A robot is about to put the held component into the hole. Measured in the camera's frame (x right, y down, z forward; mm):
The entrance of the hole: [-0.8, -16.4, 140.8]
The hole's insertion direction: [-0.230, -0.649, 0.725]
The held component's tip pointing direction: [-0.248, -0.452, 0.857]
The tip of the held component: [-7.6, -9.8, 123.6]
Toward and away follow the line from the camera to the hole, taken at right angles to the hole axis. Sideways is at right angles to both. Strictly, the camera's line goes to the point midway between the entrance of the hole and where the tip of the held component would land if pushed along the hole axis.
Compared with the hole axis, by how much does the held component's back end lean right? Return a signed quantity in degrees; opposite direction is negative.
4.8
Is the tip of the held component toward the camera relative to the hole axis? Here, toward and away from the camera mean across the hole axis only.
Yes
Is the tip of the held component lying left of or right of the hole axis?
Left
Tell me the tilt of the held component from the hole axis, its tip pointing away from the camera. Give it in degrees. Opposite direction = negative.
12.8
